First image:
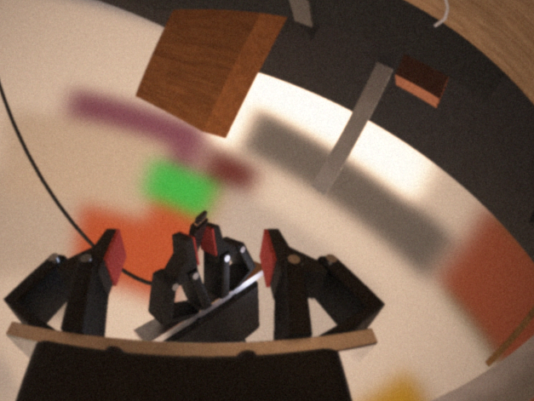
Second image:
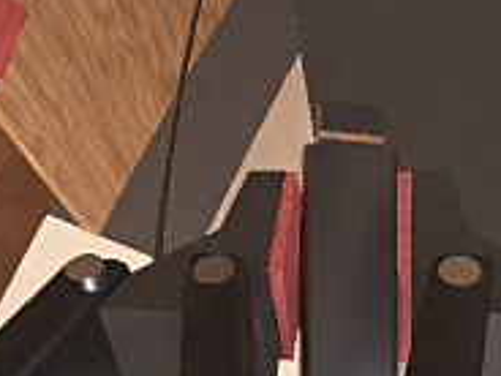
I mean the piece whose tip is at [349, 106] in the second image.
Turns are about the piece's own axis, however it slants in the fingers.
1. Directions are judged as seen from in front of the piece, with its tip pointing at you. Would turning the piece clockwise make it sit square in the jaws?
Yes
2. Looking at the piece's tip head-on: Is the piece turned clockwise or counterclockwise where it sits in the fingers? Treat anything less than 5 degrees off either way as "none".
Counterclockwise
